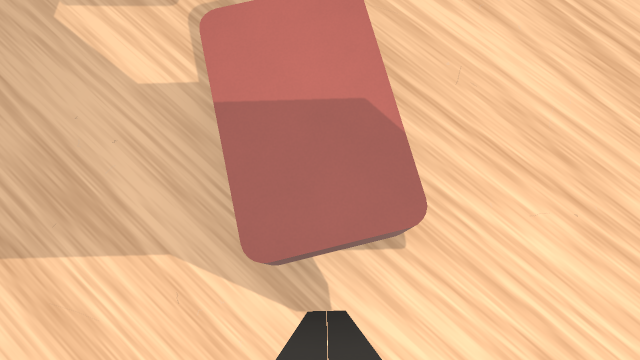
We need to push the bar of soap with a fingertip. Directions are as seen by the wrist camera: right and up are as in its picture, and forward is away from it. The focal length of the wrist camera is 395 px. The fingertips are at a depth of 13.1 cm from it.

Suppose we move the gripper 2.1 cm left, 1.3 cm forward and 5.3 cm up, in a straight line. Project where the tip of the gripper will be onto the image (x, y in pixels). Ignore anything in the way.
(268, 162)

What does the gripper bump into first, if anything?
The bar of soap

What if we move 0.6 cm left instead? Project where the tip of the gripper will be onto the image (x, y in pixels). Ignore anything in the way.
(307, 321)
